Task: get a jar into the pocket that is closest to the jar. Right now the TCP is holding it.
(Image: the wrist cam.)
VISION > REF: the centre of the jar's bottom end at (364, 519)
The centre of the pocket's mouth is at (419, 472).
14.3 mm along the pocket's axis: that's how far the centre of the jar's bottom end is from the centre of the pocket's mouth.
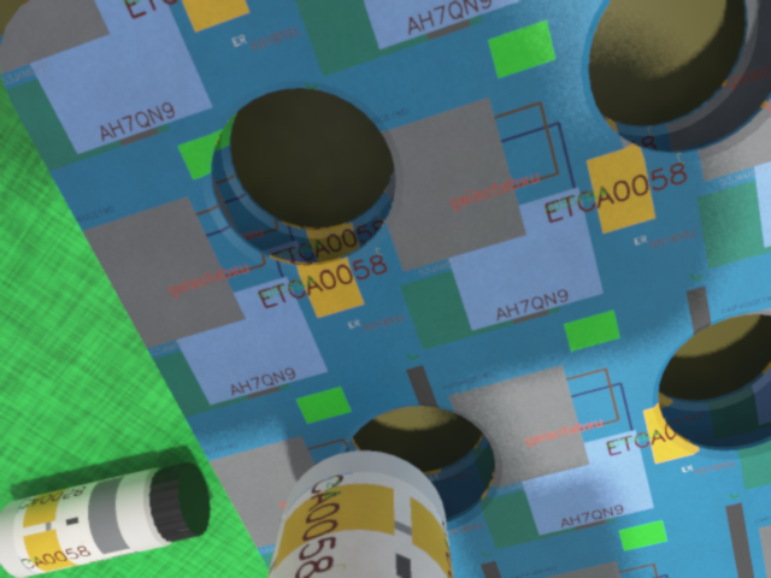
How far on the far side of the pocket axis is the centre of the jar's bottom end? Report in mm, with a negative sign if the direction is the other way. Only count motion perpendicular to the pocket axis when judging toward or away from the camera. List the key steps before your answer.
Leading end at (364, 519), pocket at (419, 472)
Gap along the axis ≈ 14.3 mm
Pushed straight in, it lands at (367, 470)
Its miss has a component of 1.6 px toward the camera
Scale that way ≈ 3.77 px/mm
Offset = 1.6 / 3.77 = 0.4 mm
Final answer: -0.4
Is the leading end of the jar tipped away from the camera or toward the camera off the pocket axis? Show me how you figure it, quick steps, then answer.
If it were straight, the jar would be seen about 43° from end-on
It's seen about 31° from end-on
Its rear end leans 43 - 31 = 12° toward the camera, so its leading end points away from the camera
Final answer: Away
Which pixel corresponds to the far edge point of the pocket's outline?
(417, 530)
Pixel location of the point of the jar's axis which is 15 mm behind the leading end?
(362, 565)
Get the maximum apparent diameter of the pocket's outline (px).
153 px
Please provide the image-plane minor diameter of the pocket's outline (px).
120 px
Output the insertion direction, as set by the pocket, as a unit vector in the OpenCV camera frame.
[0.01, -0.45, 0.89]
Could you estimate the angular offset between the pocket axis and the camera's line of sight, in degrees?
40 degrees
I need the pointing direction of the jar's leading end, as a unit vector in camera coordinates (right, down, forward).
[0.00, -0.26, 0.96]
